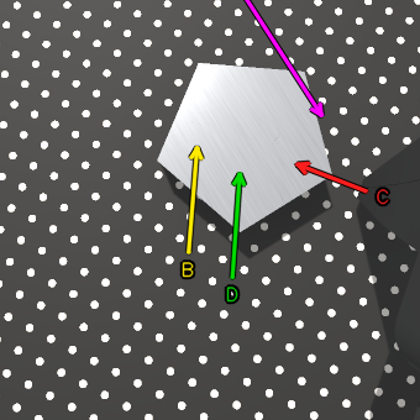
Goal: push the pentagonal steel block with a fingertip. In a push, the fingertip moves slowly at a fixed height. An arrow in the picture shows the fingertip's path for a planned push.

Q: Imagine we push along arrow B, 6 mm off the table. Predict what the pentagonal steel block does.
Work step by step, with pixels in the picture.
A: The push goes from (188, 252) to (197, 148).
In the picture, it goes mostly up.
The center of mass is at (242, 142).
The push's line passes left of the center of mass.
Pushing up, left of the center of mass, turns it clockwise.
Answer: It slides, and turns clockwise by about 25° (seen from above).
